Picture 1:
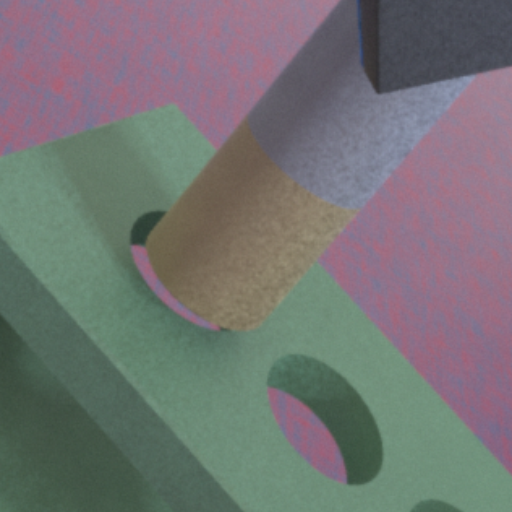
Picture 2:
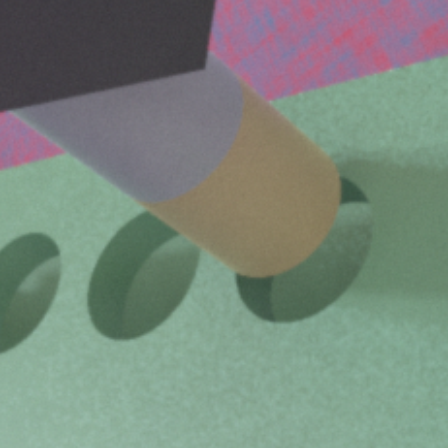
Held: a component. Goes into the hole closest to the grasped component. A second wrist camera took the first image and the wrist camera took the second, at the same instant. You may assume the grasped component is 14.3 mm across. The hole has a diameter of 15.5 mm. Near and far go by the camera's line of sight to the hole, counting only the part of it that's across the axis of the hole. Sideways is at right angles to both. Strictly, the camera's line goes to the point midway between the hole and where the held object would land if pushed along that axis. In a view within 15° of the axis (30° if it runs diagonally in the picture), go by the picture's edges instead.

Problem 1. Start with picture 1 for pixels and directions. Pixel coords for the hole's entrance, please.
(193, 269)
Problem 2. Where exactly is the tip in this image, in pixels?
(205, 279)
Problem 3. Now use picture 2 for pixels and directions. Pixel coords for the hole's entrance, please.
(301, 247)
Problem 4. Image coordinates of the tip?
(275, 209)
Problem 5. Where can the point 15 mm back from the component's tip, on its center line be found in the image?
(185, 137)
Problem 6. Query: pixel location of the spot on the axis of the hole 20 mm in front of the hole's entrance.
(164, 142)
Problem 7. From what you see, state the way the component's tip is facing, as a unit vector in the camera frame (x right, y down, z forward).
[0.63, 0.47, 0.62]
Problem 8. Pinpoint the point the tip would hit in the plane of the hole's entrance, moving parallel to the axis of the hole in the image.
(289, 219)
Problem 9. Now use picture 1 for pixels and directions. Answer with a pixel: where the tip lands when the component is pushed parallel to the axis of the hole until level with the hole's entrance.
(191, 293)
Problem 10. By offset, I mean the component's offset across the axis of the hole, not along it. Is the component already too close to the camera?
Yes
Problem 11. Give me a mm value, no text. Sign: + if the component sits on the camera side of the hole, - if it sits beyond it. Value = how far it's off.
3.4
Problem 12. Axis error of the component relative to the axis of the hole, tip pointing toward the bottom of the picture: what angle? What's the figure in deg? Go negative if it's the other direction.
5
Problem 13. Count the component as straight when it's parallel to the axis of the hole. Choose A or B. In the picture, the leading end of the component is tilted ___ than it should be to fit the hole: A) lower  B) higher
A
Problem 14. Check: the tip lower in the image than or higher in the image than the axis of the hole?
lower
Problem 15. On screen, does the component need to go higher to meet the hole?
Yes
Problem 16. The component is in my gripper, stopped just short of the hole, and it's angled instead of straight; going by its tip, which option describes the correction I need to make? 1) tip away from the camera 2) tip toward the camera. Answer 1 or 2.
1
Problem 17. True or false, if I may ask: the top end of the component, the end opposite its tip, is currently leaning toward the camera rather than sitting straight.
False
